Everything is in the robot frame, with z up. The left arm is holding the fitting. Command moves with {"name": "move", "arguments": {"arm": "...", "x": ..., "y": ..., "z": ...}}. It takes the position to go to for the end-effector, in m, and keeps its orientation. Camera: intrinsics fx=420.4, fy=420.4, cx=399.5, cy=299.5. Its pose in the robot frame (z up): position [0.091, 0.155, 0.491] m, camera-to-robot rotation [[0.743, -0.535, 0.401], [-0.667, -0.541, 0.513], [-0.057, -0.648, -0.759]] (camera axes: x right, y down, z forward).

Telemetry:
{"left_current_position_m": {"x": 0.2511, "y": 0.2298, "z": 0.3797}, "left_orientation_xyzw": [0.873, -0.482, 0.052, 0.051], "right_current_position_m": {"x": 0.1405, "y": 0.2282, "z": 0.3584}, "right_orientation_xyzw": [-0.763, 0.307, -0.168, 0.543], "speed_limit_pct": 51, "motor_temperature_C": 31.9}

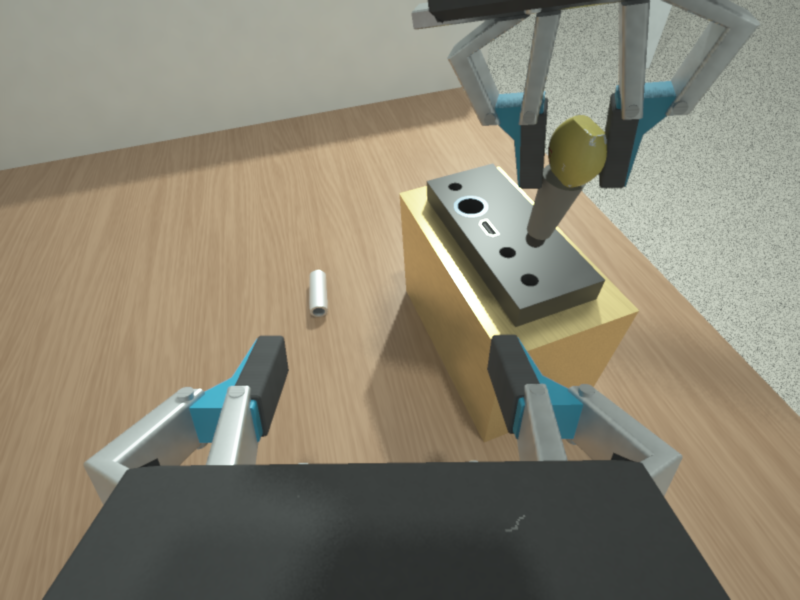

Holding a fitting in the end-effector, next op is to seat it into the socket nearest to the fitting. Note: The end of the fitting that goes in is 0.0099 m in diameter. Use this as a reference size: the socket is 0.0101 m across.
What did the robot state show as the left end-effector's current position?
{"x": 0.2511, "y": 0.2298, "z": 0.3797}
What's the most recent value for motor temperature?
31.9 C
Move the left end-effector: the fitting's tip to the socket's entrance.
{"name": "move", "arguments": {"arm": "left", "x": 0.2498, "y": 0.2260, "z": 0.3545}}
